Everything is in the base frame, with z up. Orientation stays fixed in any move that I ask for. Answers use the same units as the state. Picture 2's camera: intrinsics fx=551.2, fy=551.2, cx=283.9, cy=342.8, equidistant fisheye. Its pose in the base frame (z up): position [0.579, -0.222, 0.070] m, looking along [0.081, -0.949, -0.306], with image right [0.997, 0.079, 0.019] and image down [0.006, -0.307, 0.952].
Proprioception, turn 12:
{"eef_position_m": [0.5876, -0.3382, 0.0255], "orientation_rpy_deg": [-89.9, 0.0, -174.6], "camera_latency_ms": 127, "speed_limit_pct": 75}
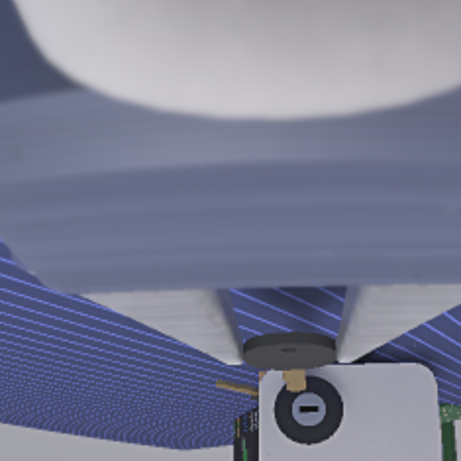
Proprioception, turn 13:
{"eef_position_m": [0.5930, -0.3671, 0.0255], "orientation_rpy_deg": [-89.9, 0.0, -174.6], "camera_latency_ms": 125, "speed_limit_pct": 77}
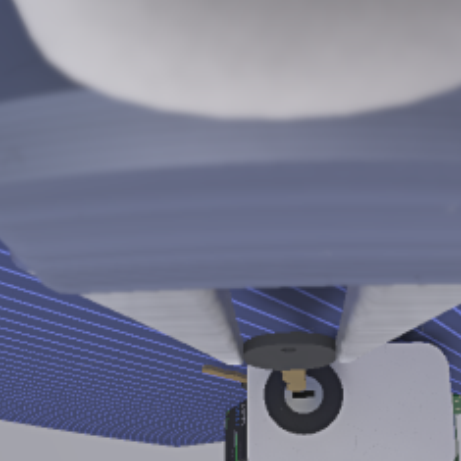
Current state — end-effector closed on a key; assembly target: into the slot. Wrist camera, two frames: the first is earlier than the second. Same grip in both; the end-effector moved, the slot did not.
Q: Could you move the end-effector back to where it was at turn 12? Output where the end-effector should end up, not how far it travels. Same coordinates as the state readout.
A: [0.5876, -0.3382, 0.0255]
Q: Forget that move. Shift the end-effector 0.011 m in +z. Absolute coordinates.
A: [0.5930, -0.3671, 0.0365]
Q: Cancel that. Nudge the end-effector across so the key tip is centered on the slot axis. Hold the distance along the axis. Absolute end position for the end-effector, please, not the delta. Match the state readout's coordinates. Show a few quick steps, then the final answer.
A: Now at [0.5930, -0.3671, 0.0255]
Move by [0.0031, 0.0003, 0.0023]
x: 0.5930 + 0.0031 = 0.5961
y: -0.3671 + 0.0003 = -0.3668
z: 0.0255 + 0.0023 = 0.0278
So: [0.5961, -0.3668, 0.0278]
